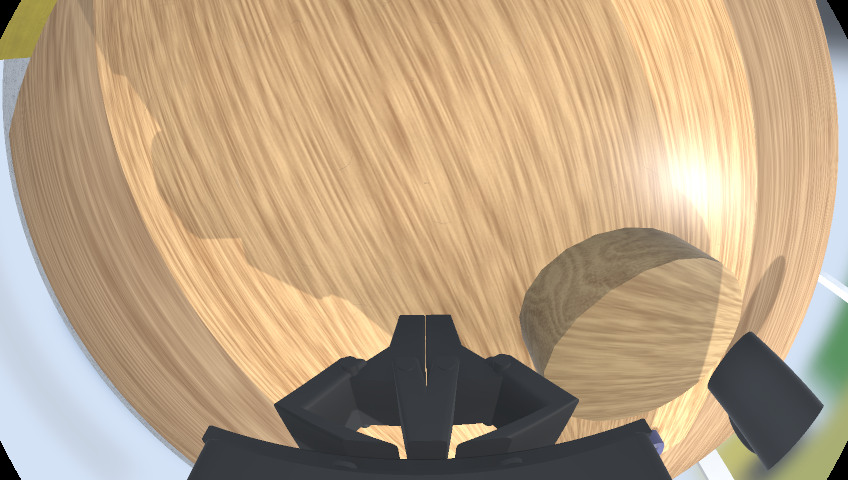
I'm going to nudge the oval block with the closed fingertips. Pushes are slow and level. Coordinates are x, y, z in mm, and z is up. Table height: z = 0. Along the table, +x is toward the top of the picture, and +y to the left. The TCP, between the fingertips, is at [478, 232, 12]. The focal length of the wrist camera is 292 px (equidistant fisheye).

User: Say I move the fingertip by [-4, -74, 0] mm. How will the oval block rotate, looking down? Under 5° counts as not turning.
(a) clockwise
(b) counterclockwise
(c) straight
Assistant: c

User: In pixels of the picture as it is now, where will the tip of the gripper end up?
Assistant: [602, 334]

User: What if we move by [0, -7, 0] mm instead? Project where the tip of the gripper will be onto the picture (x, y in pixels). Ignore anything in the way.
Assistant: [444, 339]
